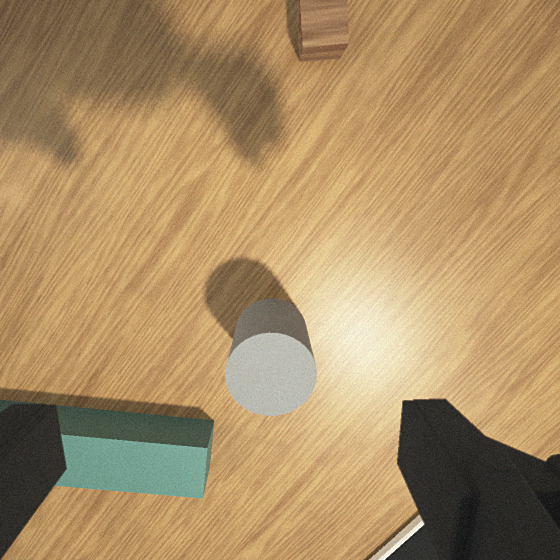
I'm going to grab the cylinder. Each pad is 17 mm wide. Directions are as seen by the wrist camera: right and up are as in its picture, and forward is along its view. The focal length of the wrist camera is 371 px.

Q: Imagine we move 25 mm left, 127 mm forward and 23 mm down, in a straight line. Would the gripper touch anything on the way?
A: Yes.
